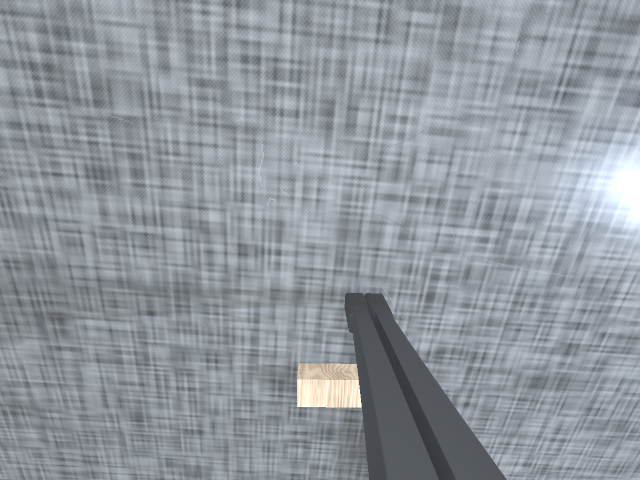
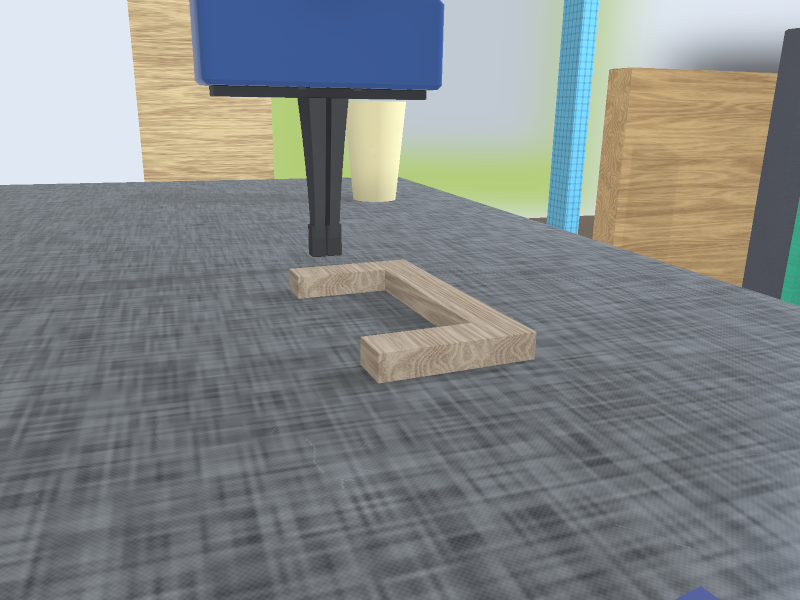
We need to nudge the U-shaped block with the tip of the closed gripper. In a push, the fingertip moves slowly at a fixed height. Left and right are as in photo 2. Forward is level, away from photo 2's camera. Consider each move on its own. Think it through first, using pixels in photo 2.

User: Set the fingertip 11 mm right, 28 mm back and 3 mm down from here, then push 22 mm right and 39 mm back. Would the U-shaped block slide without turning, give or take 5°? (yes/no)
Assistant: Center of mass: [413, 305]
Path: [339, 269] to [373, 287]
The line of the push goes through the center of mass.
That leaves almost no lever to turn it.
Answer: yes

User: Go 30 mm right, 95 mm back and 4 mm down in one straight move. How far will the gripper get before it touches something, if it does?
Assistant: Path of the gripper's tip: [325, 254] to [364, 304]
Height above the table: 8 mm to 3 mm
After 43 mm, a finger hits the U-shaped block at [345, 264].
Answer: About 43 mm
